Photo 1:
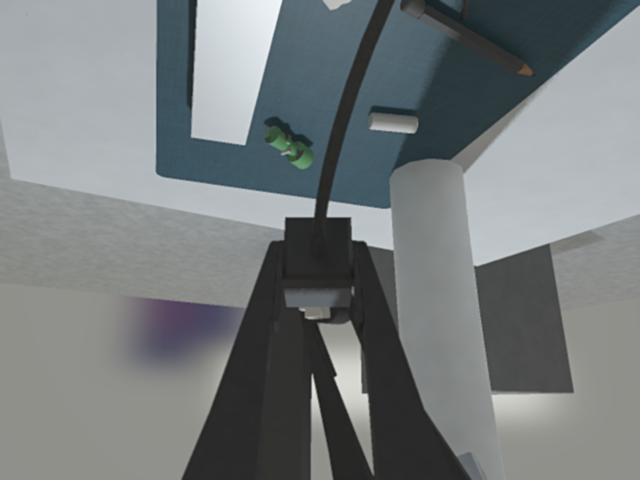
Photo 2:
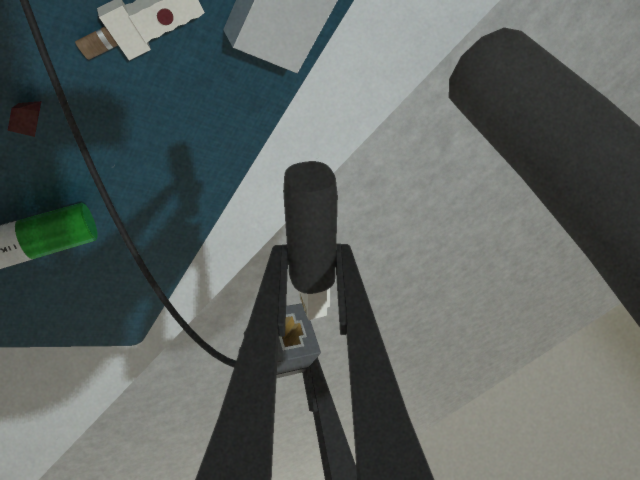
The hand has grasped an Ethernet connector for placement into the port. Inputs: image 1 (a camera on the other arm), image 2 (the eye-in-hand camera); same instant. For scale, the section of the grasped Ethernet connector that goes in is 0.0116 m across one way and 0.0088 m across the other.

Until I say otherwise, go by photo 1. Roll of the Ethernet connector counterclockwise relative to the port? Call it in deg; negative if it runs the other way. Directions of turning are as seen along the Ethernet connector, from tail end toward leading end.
-3

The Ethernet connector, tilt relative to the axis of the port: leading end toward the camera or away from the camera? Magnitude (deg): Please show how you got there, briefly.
Leading end at (312, 301)
50 mm back along its center line: (338, 308)
If it were straight, that would be at (313, 340)
The difference has a component of 29.1 px away from the camera
At about 1.99 px/mm, that's 29.1 / 1.99 = 14.6 mm
Its tail end leans asin(14.6 / 50) = 17° that way, so its leading end points toward the camera
=> 17° toward

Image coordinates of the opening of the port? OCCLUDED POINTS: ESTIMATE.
(318, 278)

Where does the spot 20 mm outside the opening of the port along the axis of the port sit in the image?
(318, 300)

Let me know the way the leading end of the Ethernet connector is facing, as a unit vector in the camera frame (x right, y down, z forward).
[-0.24, -0.19, -0.95]

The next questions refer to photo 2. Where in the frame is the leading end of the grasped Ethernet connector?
(312, 305)

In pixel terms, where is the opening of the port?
(288, 331)

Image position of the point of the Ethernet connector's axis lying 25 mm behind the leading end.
(311, 254)

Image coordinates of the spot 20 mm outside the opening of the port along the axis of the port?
(304, 308)

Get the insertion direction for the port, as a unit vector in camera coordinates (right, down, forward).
[-0.33, 0.55, 0.77]

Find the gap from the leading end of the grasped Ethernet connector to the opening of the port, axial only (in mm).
21.7

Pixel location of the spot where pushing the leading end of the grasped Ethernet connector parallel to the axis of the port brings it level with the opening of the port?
(294, 330)

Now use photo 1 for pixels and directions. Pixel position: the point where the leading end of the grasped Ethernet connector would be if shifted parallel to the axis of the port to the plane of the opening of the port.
(311, 278)
